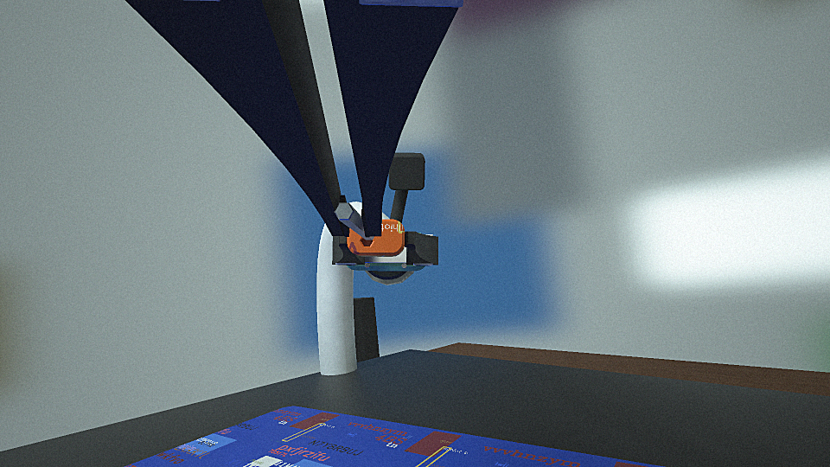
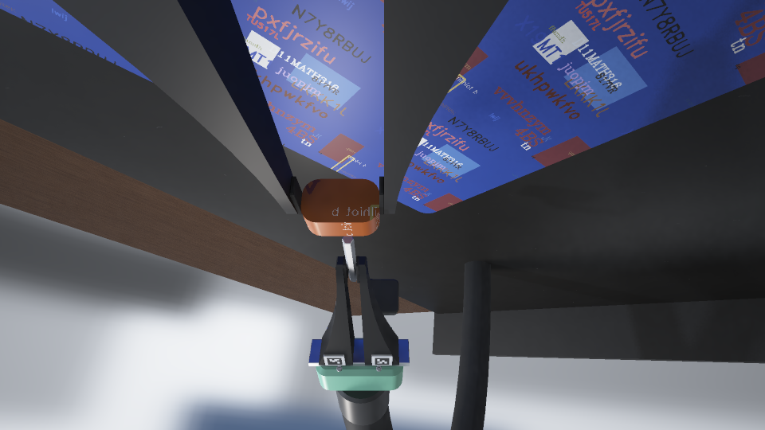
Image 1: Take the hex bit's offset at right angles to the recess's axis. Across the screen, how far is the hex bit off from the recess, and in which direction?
4.1 mm to the right
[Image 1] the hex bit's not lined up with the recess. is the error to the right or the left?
to the right
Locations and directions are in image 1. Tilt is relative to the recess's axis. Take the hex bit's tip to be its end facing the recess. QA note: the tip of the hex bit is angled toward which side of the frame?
Right
